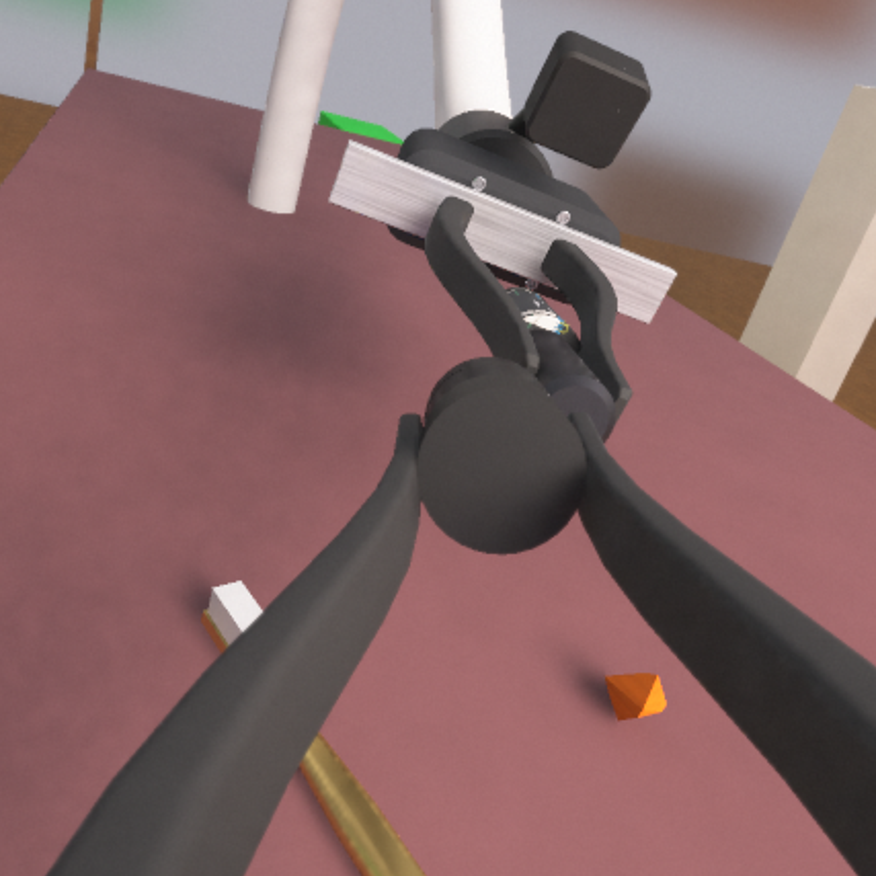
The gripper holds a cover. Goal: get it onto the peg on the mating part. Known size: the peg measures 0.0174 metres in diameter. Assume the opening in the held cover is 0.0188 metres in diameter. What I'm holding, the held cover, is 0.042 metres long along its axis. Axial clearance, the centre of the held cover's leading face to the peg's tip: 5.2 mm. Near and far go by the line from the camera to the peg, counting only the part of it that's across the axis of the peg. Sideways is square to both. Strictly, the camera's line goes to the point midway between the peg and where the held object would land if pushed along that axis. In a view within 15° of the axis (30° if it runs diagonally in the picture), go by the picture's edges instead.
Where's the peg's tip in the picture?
(574, 418)
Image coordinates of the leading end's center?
(488, 419)
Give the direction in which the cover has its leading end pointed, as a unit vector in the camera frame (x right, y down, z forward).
[0.01, -0.10, 0.99]
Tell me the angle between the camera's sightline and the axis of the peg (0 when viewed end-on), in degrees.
18
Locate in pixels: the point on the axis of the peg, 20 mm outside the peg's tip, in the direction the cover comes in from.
(592, 449)
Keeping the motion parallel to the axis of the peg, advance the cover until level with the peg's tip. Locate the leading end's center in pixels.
(486, 412)
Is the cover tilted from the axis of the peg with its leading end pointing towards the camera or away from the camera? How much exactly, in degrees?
5° away
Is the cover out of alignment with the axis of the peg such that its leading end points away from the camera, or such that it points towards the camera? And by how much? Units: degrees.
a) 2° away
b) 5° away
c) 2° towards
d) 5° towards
b
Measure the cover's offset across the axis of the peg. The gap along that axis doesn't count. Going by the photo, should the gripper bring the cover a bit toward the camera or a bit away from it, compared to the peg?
A bit away from the camera, 7.8 mm.
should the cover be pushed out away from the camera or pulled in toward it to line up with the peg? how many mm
pushed out away from the camera, 7.8 mm
